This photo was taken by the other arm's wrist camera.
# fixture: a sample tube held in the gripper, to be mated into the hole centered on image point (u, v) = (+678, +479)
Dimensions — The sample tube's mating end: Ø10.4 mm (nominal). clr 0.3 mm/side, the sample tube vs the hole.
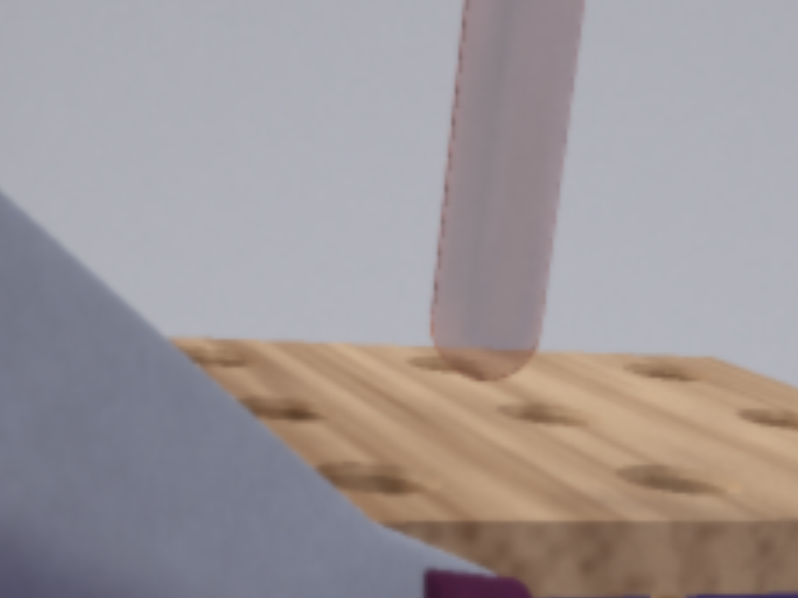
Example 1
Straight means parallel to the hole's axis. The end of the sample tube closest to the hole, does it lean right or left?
It leans left.

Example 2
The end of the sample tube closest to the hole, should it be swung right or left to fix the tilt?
It should be swung right.

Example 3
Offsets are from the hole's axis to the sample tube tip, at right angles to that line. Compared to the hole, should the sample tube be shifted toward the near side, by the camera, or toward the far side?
Toward the far side, 11.5 mm.

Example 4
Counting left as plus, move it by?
-20.4 mm

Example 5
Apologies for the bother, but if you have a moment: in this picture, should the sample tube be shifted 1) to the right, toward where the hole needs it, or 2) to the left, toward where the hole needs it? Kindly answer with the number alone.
1
